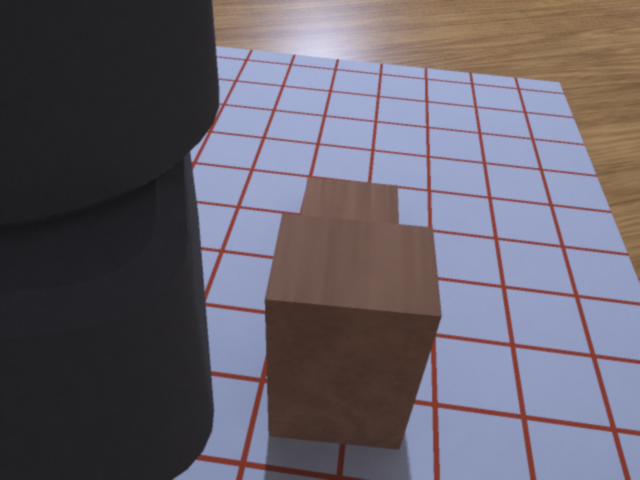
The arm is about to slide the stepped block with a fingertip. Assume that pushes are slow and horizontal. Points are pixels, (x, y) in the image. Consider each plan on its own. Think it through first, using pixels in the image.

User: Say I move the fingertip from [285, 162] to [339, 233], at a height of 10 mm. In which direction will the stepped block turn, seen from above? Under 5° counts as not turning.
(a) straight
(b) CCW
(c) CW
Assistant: Center of mass: [345, 305]
Looking along the push, its line passes 25 mm left of the center of mass.
Pushing on the left turns it clockwise.
Answer: c

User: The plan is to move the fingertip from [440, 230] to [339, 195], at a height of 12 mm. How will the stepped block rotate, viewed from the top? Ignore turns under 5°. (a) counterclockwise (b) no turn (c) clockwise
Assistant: Center of mass: [345, 305]
Looking along the push, its line passes 74 mm right of the center of mass.
Pushing on the right turns it counterclockwise.
Answer: a
